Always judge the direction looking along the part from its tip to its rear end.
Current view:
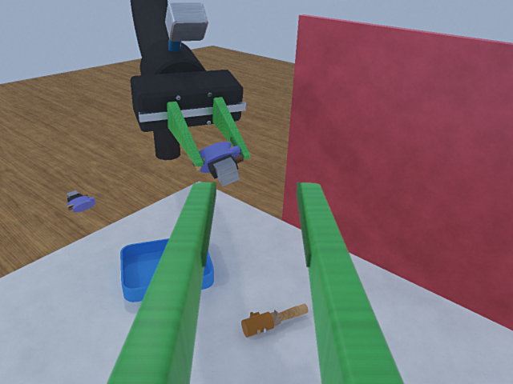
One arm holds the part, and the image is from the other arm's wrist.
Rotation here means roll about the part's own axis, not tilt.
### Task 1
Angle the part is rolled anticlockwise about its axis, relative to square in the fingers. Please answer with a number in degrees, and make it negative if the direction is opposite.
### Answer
+15
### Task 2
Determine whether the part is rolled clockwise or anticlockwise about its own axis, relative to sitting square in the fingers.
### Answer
Anticlockwise
